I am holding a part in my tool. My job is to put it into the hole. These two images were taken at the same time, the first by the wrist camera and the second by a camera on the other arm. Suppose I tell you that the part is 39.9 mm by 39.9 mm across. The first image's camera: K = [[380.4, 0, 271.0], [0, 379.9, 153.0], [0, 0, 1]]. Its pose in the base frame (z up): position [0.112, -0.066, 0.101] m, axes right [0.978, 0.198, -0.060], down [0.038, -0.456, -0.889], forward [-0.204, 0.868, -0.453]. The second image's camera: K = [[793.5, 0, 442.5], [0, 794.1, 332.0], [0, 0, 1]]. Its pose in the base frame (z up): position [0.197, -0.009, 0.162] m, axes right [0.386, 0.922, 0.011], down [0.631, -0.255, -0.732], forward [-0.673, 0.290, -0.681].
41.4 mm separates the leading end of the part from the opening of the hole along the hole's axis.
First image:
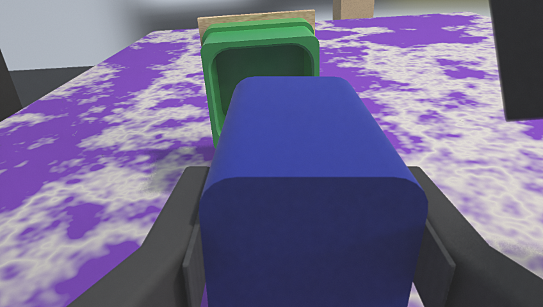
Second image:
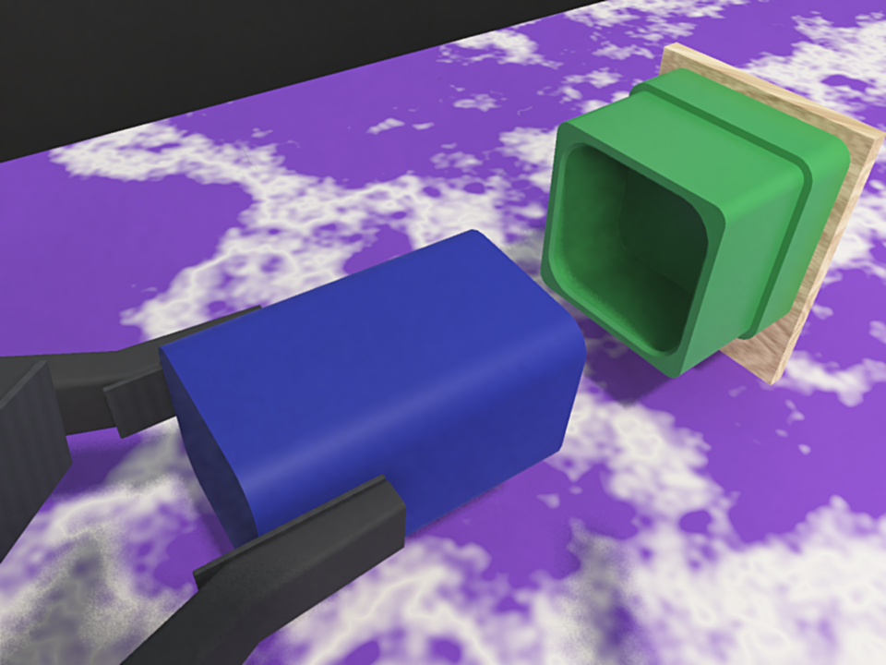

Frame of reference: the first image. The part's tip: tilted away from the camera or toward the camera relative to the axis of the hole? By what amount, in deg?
Away, 1°
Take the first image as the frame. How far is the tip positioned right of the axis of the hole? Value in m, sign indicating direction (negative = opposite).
0.0083
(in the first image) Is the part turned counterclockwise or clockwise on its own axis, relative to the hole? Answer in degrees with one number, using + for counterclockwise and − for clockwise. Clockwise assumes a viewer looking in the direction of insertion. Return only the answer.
-3
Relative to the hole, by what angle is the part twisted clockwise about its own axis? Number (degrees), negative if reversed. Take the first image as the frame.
3
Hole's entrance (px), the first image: [263, 97]
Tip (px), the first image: [292, 133]
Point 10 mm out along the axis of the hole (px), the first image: [264, 104]
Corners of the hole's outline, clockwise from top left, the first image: [208, 51], [311, 43], [312, 137], [220, 145]
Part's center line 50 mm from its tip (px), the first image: [303, 220]
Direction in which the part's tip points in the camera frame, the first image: [0.00, -0.44, 0.90]
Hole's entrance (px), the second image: [618, 252]
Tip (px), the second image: [511, 343]
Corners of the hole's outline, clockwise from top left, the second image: [566, 134], [712, 219], [669, 366], [548, 276]
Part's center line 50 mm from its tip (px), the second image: [295, 444]
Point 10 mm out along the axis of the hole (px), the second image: [589, 267]
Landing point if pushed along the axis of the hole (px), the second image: [645, 269]
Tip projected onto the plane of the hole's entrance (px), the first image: [282, 95]
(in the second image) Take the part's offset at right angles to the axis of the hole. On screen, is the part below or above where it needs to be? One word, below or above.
below
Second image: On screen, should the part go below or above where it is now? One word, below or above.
above
